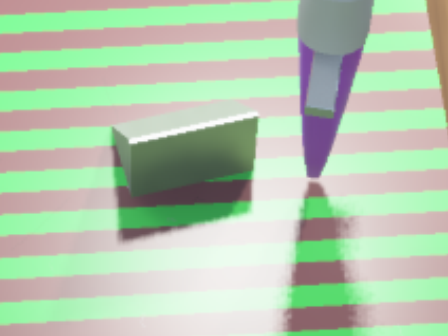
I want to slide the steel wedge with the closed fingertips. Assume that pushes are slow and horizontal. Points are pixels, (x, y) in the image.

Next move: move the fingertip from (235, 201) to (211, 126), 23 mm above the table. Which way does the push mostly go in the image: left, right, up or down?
up

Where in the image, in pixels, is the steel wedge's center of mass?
(185, 140)

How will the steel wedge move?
It slides, and turns counterclockwise by about 35° (seen from above).
